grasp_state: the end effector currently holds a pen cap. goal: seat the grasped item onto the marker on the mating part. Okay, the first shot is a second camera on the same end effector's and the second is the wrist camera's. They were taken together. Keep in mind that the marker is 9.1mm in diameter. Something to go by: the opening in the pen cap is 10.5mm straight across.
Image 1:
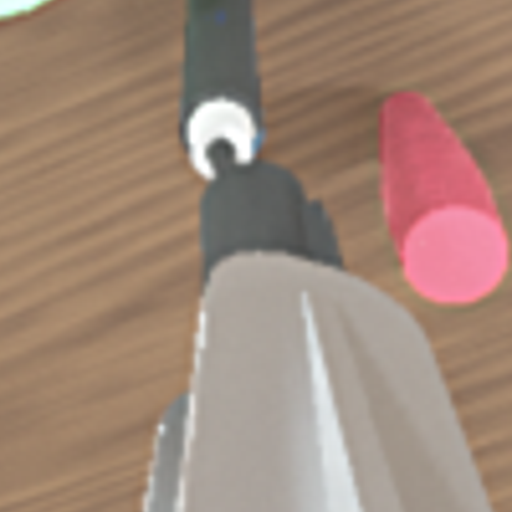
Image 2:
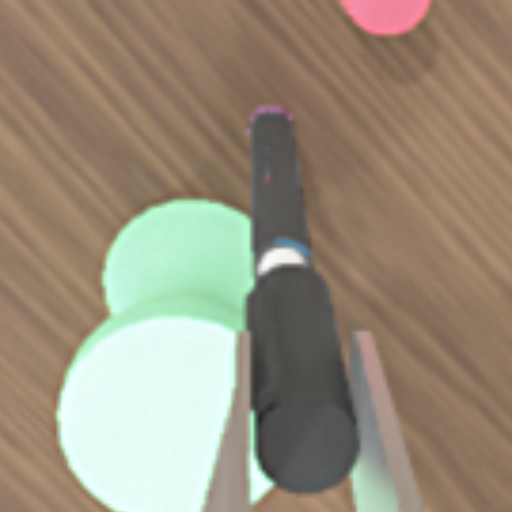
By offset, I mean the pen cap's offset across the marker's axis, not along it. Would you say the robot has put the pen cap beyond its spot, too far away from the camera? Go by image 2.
No
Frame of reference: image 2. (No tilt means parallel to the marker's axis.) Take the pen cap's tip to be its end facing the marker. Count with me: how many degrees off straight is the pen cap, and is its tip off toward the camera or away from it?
2 degrees, away from the camera.
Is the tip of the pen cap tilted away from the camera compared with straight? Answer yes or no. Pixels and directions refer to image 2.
yes
